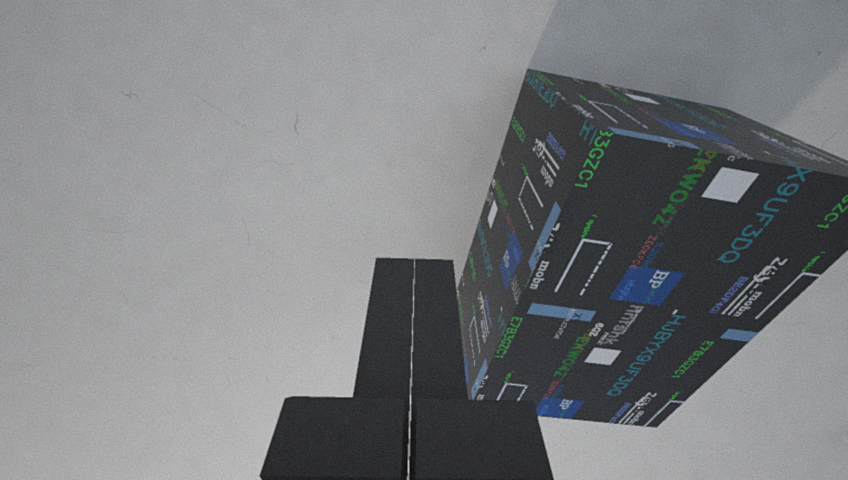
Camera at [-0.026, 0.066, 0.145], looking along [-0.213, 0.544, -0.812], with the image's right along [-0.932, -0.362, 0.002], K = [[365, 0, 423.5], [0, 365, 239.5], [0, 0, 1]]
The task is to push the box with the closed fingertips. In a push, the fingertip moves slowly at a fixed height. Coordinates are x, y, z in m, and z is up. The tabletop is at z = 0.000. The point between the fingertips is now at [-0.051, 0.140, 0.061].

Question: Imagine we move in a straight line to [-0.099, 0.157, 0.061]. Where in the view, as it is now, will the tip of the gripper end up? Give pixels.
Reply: [520, 353]

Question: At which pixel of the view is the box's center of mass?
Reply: [596, 260]

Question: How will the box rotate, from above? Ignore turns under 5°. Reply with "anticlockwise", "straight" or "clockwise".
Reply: anticlockwise

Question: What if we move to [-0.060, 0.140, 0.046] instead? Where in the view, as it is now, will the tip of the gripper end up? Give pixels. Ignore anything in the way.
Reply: [437, 262]

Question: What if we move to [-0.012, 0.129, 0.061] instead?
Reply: [293, 219]

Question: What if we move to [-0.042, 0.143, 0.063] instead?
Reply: [382, 290]

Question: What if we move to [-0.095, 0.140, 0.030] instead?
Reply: [516, 262]
